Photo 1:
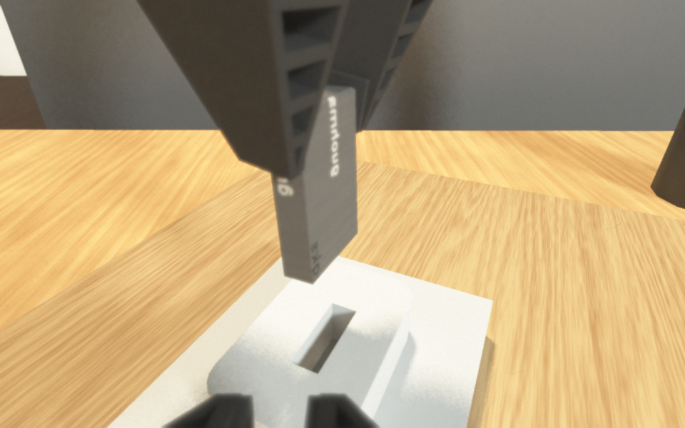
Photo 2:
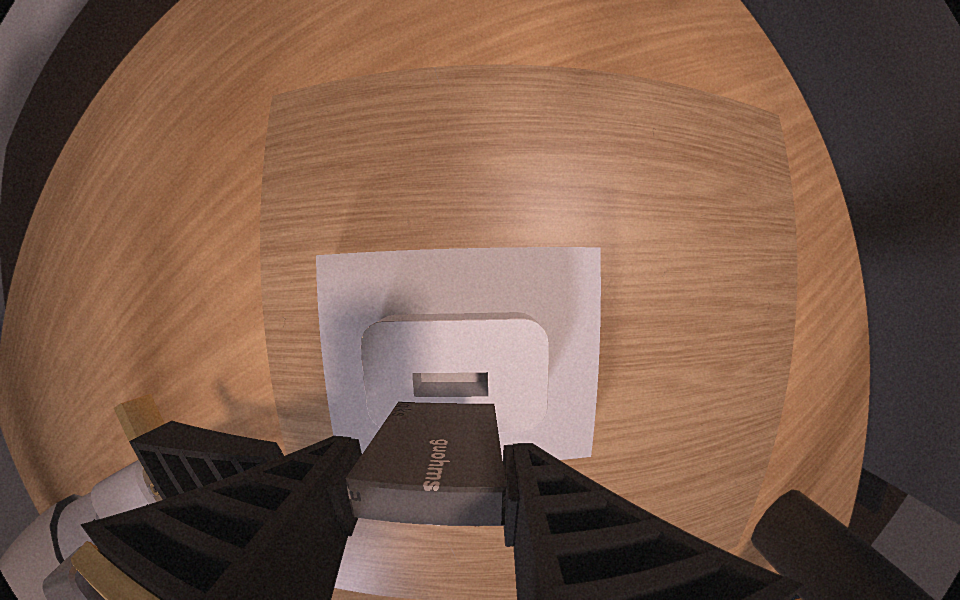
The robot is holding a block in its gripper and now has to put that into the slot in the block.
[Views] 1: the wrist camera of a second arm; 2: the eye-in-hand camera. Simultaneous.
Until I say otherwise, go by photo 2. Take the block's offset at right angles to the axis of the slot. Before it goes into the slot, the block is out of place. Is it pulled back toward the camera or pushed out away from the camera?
Pulled back
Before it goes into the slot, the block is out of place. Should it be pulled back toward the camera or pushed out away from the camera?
Pushed out
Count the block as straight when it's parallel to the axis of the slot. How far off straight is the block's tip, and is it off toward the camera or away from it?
3°, away from the camera
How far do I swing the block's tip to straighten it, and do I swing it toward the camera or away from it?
3°, toward the camera
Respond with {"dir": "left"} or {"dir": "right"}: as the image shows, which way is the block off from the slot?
{"dir": "right"}
